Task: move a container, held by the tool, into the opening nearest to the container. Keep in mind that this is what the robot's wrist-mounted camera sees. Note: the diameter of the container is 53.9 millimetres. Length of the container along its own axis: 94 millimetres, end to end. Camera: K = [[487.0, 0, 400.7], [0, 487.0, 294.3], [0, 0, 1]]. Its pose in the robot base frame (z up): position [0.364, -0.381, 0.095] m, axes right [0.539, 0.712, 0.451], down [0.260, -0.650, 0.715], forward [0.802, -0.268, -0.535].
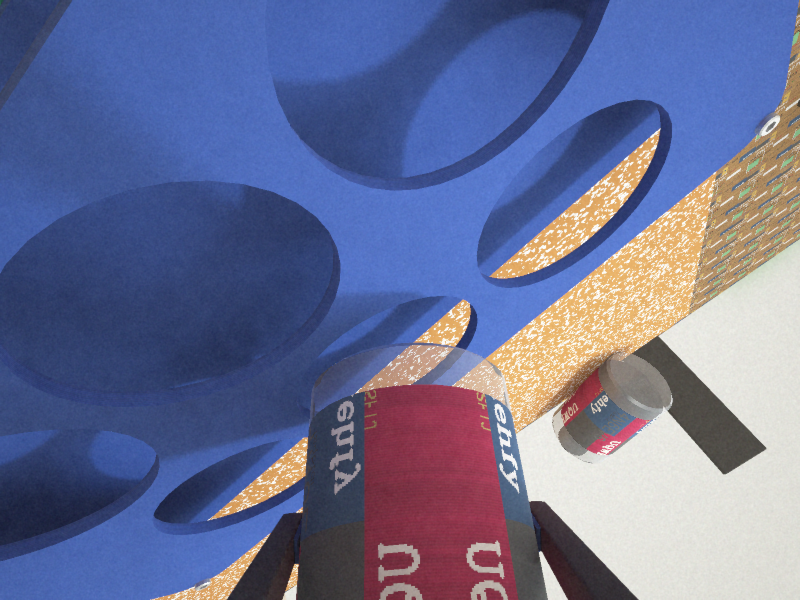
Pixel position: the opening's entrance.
(392, 365)
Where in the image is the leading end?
(408, 389)
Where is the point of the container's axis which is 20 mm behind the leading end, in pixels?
(412, 460)
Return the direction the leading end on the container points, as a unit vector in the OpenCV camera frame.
[-0.04, -0.79, 0.61]
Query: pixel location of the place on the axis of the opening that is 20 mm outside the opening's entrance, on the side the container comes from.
(424, 422)
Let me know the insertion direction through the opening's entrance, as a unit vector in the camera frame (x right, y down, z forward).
[-0.45, -0.71, 0.53]
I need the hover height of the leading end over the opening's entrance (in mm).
10
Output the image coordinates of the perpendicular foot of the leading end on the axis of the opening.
(408, 393)
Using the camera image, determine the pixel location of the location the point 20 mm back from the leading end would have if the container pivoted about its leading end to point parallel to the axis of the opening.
(443, 452)
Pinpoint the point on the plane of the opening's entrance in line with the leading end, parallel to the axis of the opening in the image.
(392, 360)
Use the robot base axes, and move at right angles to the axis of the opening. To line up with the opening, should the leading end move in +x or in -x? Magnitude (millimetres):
2 mm +x
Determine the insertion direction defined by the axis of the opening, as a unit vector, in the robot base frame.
[0.00, 0.00, -1.00]
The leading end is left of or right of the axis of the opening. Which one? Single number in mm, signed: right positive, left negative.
1
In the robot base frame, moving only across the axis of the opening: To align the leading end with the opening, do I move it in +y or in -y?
-y
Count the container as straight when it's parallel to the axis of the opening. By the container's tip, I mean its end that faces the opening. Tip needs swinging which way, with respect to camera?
Toward the camera.
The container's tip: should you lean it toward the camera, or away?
toward
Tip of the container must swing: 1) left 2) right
1
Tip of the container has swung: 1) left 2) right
2
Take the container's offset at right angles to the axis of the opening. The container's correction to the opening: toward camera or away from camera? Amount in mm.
Away from camera, 3 mm.
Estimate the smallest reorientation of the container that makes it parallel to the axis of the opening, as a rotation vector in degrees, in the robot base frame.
[-19, 16, 0]
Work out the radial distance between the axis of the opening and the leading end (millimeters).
3
